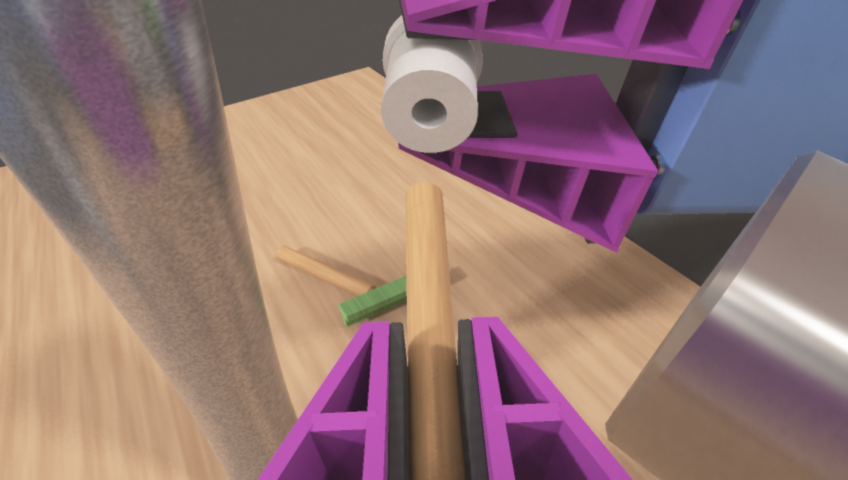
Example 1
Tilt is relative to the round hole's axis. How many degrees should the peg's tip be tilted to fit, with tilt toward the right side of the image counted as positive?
5°
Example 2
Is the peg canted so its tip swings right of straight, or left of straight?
Left
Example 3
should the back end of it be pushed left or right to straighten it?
left
